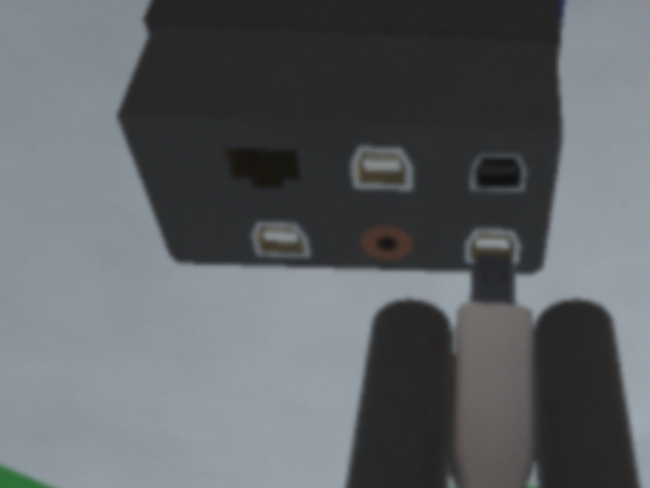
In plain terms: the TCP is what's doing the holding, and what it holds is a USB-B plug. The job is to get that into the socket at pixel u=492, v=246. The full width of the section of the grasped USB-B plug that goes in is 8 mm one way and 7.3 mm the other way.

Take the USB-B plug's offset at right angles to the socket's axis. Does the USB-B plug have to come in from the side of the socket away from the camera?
No

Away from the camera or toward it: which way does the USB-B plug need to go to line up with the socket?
away
